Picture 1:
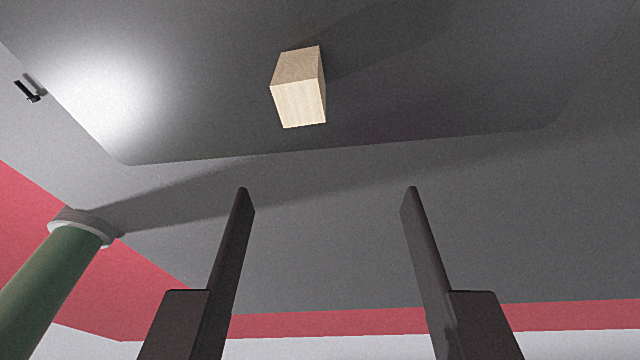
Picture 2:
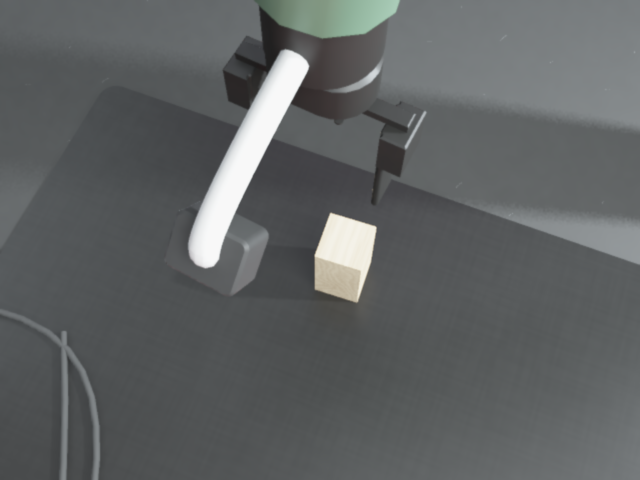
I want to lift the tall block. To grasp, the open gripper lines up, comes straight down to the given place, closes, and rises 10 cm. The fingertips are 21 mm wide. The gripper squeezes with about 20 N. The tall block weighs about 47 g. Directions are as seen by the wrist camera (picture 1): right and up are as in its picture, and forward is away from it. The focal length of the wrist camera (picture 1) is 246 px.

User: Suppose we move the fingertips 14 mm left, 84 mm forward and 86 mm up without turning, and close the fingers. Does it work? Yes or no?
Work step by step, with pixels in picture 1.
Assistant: Open fingertips: (263, 89) and (351, 87)
Their height above the table: 35 mm
Way in: clear.
The fingers overlap it by 30 mm from their tips.
Width at the pads: 36 mm
Once gripped, the pads press on it about 5° from head-on.
Weight: about 47 g
Center of mass: (301, 85), 2 mm horizontally from the middle of where it's gripped
The pads can hold that.
Answer: Yes

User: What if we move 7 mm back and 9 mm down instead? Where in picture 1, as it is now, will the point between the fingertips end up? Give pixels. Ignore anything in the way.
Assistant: (326, 219)

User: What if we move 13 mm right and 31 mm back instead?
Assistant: (365, 206)

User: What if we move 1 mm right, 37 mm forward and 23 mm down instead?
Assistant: (327, 230)

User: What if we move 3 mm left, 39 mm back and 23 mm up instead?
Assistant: (321, 139)

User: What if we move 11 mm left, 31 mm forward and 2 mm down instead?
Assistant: (307, 199)

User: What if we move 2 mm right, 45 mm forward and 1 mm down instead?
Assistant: (328, 195)

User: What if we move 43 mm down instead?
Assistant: (326, 287)

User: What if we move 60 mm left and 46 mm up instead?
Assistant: (205, 106)
